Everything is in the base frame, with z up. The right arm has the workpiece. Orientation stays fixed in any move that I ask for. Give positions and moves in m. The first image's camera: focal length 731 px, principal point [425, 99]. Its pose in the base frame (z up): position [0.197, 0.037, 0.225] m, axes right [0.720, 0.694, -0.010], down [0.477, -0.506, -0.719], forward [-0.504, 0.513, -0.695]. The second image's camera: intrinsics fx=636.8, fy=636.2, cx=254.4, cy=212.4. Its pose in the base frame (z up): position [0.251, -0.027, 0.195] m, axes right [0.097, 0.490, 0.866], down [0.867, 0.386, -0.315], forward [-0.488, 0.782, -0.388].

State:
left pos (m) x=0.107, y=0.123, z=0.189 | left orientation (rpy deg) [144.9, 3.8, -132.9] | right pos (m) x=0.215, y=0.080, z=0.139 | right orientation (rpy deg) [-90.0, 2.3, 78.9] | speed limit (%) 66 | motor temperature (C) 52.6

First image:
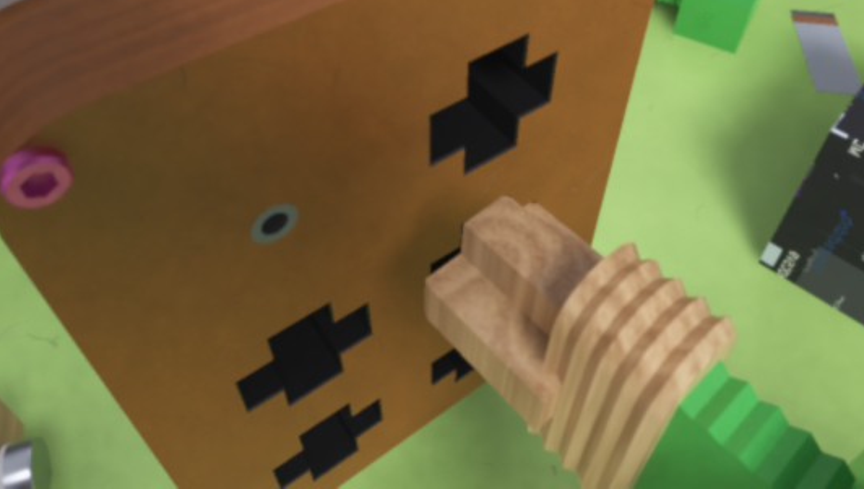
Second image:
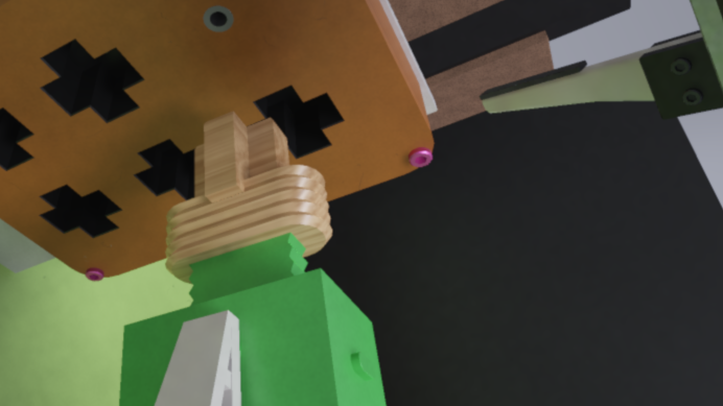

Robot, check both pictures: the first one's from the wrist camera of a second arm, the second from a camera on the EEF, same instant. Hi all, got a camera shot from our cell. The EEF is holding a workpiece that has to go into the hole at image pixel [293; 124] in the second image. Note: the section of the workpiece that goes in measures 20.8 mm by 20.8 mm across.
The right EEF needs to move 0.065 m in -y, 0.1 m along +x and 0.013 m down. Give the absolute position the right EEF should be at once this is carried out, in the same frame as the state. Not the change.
x=0.315, y=0.015, z=0.126
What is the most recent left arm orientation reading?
[144.9, 3.8, -132.9]
